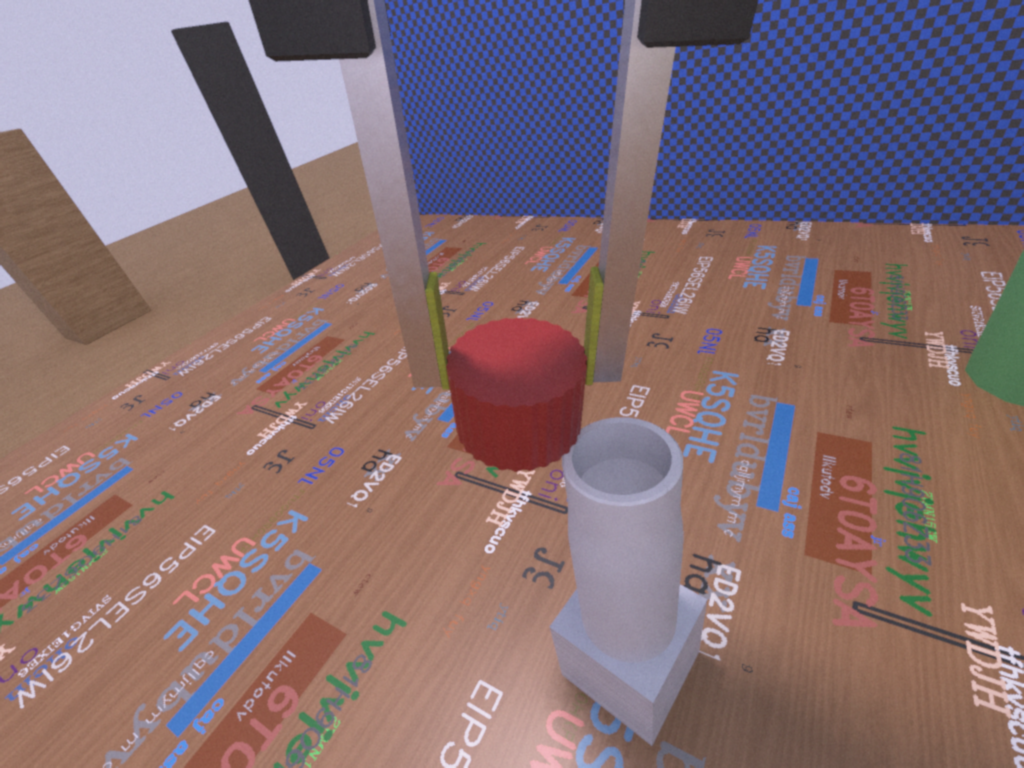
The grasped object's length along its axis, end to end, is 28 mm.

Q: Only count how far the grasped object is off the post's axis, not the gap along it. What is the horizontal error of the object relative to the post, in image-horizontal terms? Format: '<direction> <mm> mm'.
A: left 30.8 mm
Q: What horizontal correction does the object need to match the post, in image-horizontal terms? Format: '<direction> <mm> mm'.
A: right 30.8 mm
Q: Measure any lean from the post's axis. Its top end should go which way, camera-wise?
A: Away from the camera.
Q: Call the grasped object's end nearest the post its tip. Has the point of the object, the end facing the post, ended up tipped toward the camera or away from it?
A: Away from it
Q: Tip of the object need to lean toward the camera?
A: Yes
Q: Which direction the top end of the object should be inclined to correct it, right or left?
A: It should be inclined to the left.
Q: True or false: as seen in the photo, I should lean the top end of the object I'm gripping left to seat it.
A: True
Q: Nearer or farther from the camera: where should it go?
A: nearer
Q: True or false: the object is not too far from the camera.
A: False
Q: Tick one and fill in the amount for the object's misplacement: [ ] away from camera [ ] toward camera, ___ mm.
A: Away from camera, 17.0 mm
